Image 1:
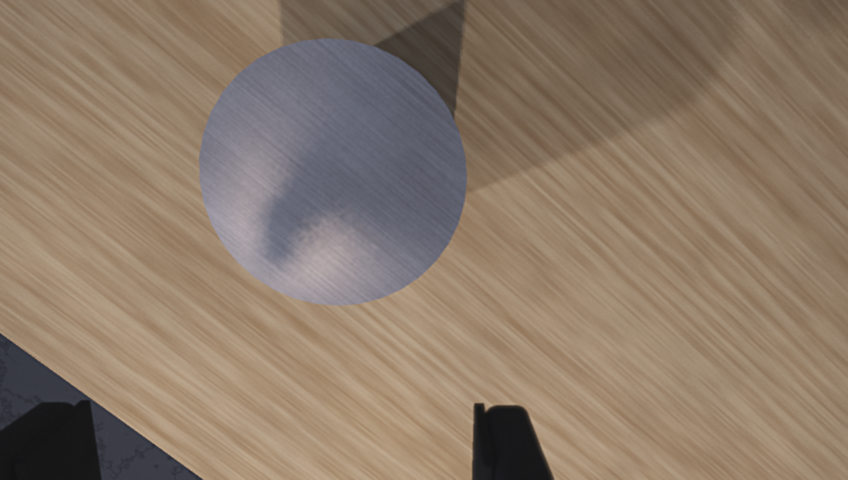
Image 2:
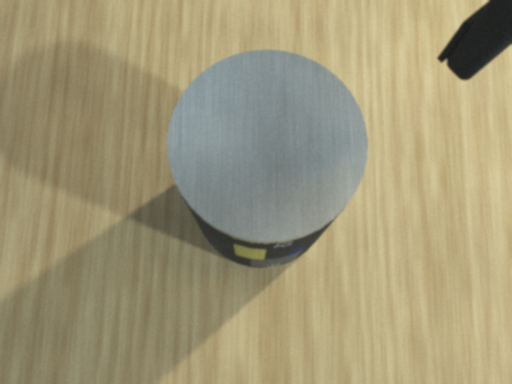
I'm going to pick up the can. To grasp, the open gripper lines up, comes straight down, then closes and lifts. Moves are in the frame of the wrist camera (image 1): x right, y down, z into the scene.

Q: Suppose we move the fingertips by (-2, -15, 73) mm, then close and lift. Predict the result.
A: The fingers miss it, and close on air.

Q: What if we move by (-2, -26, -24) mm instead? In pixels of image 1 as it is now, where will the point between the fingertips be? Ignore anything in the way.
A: (225, 302)

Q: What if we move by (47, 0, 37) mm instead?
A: (532, 390)

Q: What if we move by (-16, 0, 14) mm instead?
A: (217, 421)
